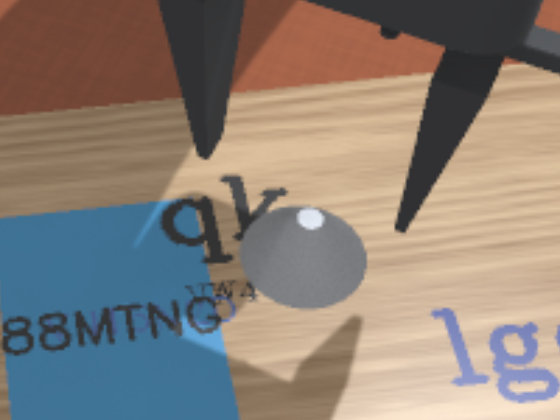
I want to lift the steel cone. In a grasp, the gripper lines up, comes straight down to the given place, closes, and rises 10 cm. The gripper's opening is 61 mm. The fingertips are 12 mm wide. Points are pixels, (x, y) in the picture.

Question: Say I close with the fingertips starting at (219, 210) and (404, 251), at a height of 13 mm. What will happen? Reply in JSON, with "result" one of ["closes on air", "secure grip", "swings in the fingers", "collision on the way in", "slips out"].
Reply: {"result": "slips out"}
